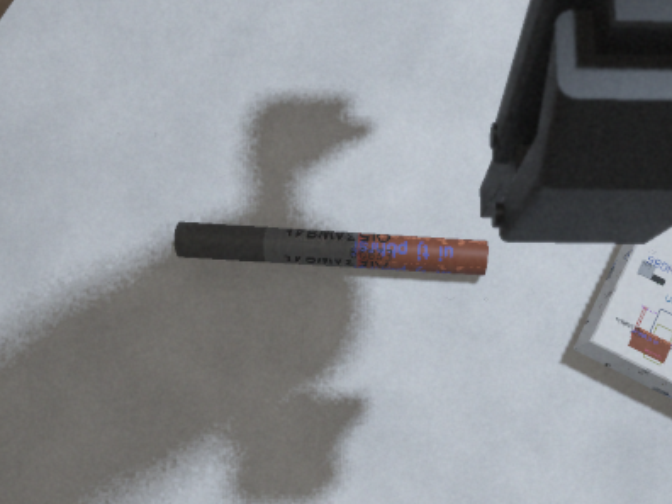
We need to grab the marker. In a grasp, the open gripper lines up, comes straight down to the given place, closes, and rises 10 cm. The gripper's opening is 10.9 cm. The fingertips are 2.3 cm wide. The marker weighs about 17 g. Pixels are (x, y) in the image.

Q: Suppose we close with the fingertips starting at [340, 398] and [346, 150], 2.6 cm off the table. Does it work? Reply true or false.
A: false
